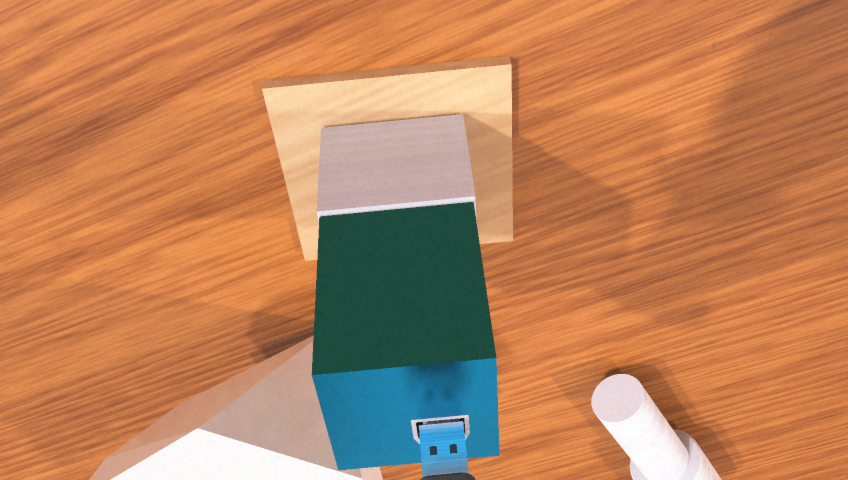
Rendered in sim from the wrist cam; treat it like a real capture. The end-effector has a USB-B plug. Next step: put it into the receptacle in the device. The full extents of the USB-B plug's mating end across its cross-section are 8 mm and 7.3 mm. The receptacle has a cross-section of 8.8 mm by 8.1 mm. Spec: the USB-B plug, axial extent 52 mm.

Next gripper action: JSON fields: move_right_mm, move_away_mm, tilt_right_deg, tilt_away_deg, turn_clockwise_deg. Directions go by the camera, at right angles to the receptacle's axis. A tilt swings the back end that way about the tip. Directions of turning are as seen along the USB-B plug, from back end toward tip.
{"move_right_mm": -0.1, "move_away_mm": -0.1, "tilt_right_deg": 0, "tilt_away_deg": 0, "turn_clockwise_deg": 0}
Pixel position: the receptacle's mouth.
(441, 432)
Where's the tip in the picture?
(442, 433)
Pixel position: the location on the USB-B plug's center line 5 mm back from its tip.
(444, 457)
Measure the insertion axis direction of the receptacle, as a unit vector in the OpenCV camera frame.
[-0.06, -0.69, 0.72]
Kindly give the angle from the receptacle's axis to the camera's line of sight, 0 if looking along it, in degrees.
57°
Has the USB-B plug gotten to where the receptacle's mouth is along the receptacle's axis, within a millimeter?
yes
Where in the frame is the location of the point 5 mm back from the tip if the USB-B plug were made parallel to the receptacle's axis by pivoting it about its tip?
(444, 457)
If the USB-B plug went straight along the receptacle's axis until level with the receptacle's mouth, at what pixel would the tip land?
(442, 432)
